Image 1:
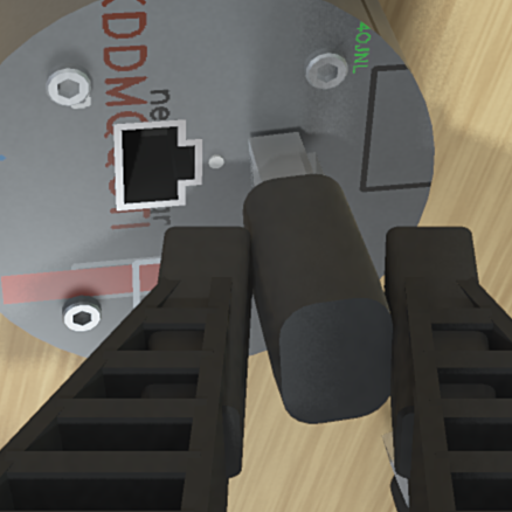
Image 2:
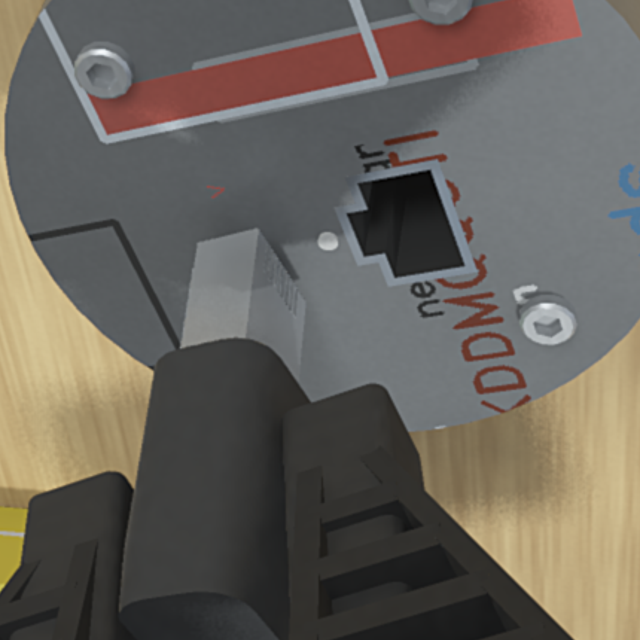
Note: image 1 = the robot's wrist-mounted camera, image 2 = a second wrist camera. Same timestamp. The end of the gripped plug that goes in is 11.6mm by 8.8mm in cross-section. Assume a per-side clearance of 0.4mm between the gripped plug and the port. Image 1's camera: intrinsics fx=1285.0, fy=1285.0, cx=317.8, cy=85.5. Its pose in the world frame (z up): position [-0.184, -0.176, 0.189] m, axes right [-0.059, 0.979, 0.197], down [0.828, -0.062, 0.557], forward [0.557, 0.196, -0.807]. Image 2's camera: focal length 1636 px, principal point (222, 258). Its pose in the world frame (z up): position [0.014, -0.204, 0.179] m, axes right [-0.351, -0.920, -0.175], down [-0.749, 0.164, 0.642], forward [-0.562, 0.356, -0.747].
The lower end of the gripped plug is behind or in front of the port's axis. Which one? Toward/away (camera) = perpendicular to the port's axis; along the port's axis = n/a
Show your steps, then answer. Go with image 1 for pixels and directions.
Image 1: tip at (275, 172), port at (150, 165)
Image 2: tip at (252, 270), port at (412, 225)
Let g be the gap along the axis, d the offset away from image 1's camera, and s the offset to the right in image 1
s ≈ 15.8 mm
In image 1 it looks 3.5 mm out along the axis: 0.61 g + 0.79 d - 0.06 s = 3.5
In image 2 it looks 6.7 mm out along the axis: 0.63 g - 0.65 d + 0.42 s = 6.7
Solving: g = 3.3 mm, d = 3.1 mm
=> Behind
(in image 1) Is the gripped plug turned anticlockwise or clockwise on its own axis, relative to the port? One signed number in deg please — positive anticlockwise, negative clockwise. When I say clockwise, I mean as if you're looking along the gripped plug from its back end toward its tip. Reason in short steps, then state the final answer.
Across its tip, its midline runs from (242, 176) to (307, 168)
Matched to the port, that would run from (242, 174) to (307, 170)
So it's rolled about 4° anticlockwise
=> 4
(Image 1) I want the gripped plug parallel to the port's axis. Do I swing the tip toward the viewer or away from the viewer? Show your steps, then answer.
If it were straight, the gripped plug would be seen about 39° from end-on
It's seen about 30° from end-on
Its back end leans 39 - 30 = 9° toward the viewer, so its tip points away from the viewer
=> Toward
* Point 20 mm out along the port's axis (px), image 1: (165, 267)
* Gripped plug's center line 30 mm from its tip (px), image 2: (221, 528)
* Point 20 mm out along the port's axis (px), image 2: (392, 366)
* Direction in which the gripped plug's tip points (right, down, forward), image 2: [0.10, -0.75, 0.66]
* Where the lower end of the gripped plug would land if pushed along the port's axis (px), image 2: (257, 250)
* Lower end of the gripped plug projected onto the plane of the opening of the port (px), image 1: (271, 158)
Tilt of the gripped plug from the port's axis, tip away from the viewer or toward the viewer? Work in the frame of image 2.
Toward
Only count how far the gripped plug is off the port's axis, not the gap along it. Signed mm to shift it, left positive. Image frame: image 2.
-14.5 mm
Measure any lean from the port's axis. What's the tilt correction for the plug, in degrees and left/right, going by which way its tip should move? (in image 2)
5° right
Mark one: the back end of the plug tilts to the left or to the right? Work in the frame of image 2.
right
